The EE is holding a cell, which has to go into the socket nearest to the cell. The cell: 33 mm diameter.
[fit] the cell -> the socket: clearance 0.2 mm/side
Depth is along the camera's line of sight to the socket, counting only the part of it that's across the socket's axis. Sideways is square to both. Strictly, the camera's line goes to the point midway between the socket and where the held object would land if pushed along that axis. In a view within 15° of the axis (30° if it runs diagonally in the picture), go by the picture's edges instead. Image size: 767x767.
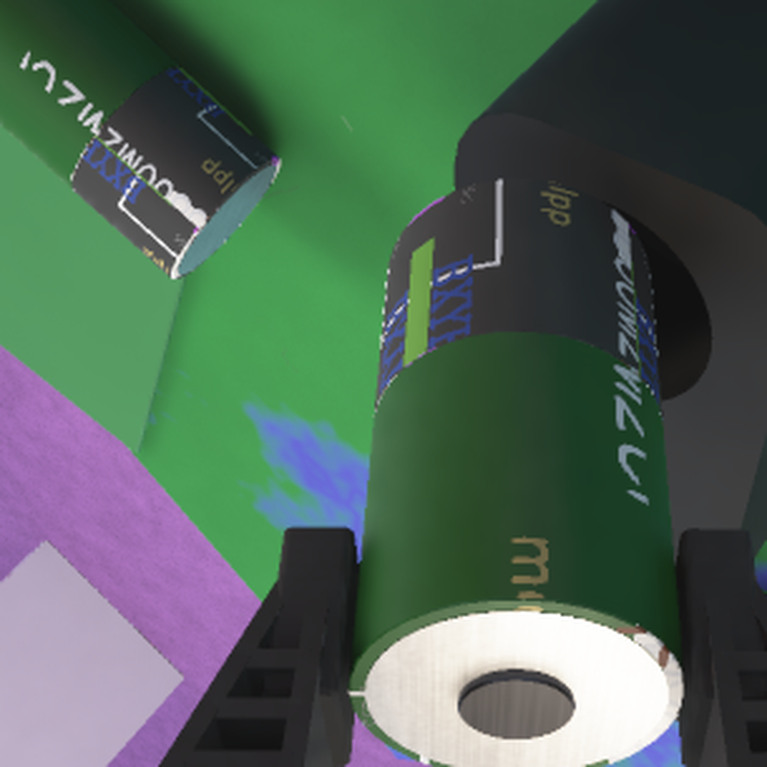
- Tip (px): [518, 285]
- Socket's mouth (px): [597, 303]
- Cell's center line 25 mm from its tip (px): [518, 431]
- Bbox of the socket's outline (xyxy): [490, 192, 712, 402]
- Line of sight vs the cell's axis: 41°
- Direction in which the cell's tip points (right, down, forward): [0.00, -0.78, 0.62]
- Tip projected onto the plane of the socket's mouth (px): [553, 246]
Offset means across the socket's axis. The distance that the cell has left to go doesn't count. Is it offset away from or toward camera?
Toward
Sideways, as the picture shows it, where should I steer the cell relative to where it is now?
Further right
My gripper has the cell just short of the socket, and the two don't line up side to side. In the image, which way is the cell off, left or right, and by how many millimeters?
Left, 9.1 mm
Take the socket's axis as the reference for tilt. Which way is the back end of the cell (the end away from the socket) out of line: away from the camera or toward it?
Toward it
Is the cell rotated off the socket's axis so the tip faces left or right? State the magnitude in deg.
27° left
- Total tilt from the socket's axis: 31°
